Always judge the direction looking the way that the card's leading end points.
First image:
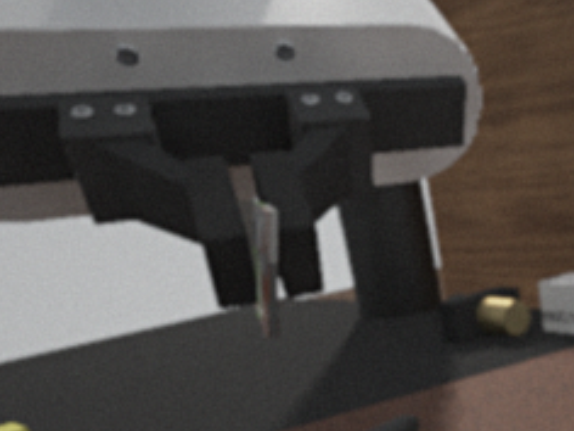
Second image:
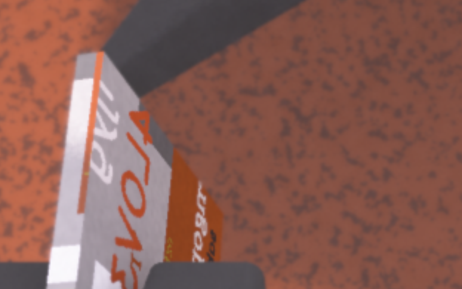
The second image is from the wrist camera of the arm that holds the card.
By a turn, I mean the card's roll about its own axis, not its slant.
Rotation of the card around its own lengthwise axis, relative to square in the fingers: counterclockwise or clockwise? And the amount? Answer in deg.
counterclockwise, 11°
